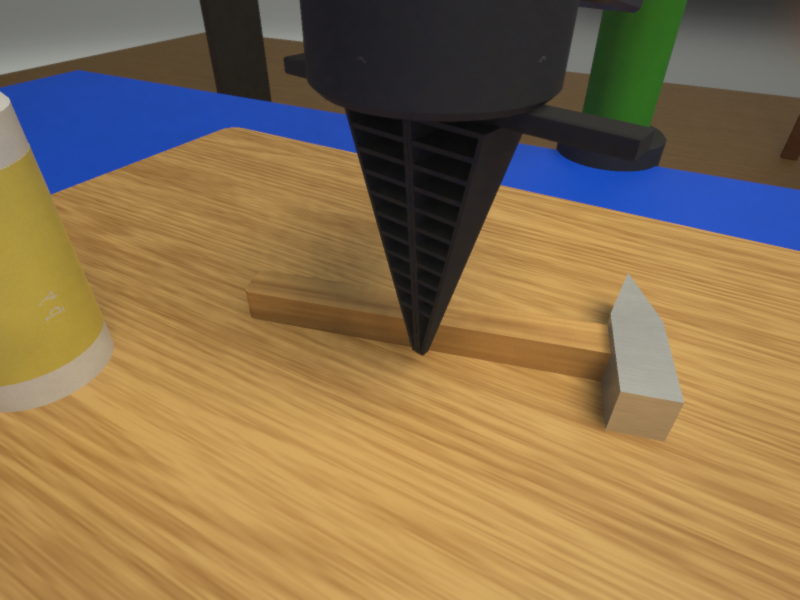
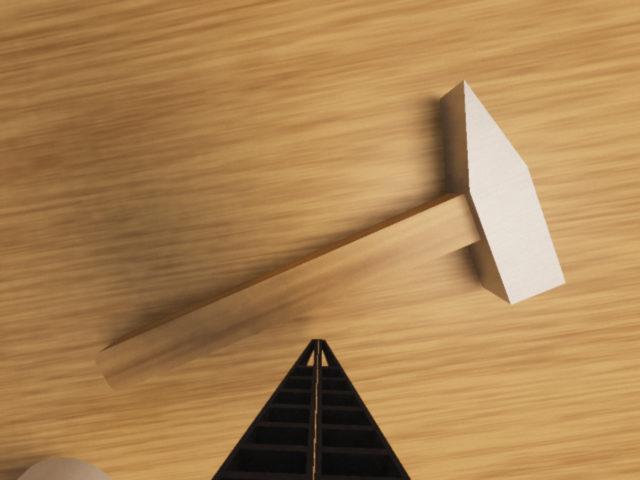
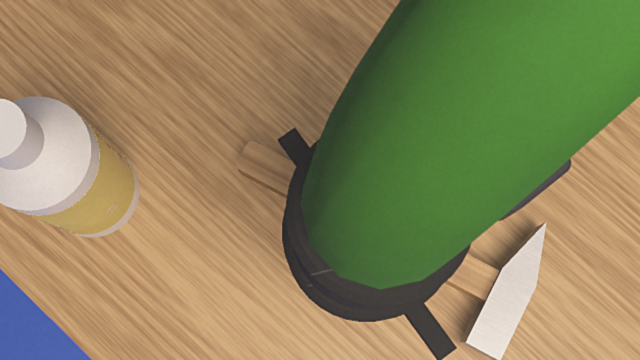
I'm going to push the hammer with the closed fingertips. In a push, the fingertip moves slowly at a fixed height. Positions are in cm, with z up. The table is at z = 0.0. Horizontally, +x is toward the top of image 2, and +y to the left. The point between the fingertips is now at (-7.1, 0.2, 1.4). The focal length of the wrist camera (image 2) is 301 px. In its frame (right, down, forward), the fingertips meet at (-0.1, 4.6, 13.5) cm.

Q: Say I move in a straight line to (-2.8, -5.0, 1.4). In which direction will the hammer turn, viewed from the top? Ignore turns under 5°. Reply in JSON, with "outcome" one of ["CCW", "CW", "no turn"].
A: {"outcome": "CW"}

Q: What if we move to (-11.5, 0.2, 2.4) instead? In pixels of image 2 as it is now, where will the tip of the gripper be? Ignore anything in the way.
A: (318, 447)
